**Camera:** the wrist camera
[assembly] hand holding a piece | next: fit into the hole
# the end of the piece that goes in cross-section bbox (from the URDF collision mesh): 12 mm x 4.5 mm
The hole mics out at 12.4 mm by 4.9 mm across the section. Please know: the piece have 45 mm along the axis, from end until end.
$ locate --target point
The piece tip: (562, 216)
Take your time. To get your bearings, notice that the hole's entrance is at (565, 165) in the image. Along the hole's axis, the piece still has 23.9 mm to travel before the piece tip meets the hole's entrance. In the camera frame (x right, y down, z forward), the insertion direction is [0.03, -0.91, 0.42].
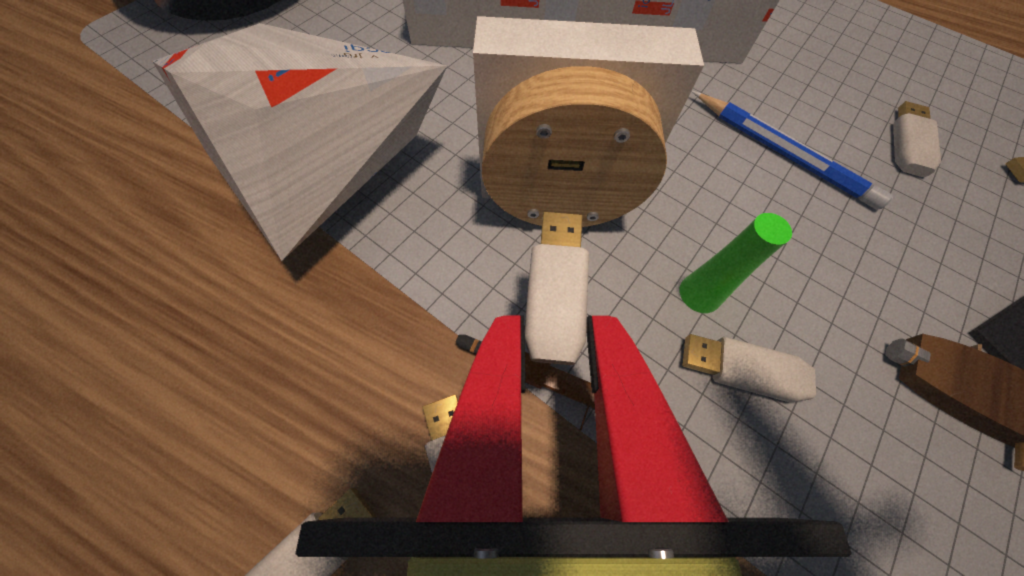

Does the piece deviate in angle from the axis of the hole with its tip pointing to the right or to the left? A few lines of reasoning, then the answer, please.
Tip at (562, 216)
30 mm back along its center line: (556, 308)
If it were straight, that would be at (563, 305)
The difference has a component of 7.8 px to the left
At about 3.55 px/mm, that's 7.8 / 3.55 = 2.2 mm
Its tail end leans asin(2.2 / 30) = 4° that way, so its tip points to the right
So: Right
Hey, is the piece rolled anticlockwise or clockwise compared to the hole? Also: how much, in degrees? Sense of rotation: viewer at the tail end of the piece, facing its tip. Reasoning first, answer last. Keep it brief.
Across its tip, its midline runs from (542, 214) to (581, 217)
Matched to the hole, that would run from (543, 214) to (581, 218)
So it's rolled about 2° anticlockwise
So: 2° anticlockwise
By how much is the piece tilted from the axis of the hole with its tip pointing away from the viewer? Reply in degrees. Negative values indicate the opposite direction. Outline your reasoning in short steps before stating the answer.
Tip at (562, 216)
30 mm back along its center line: (556, 308)
If it were straight, that would be at (563, 305)
The difference has a component of 3.3 px away from the viewer
At about 1.34 px/mm, that's 3.3 / 1.34 = 2.5 mm
Its tail end leans asin(2.5 / 30) = 5° that way, so its tip points toward the viewer
So: -5
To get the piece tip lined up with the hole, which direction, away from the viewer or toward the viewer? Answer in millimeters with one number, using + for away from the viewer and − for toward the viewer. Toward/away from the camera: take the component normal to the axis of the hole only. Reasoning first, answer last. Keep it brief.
Tip at (562, 216), hole at (565, 165)
Gap along the axis ≈ 23.9 mm
Pushed straight in, it lands at (561, 157)
Its miss has a component of 8.5 px toward the viewer
Scale that way ≈ 2.06 px/mm
Offset = 8.5 / 2.06 = 4.1 mm
So: 4.1
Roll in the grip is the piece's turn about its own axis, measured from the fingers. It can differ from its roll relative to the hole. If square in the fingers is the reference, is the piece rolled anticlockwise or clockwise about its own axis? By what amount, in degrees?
0°
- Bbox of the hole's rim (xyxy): [547, 159, 585, 171]
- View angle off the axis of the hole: 48°
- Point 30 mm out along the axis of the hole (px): (567, 239)
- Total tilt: 6°
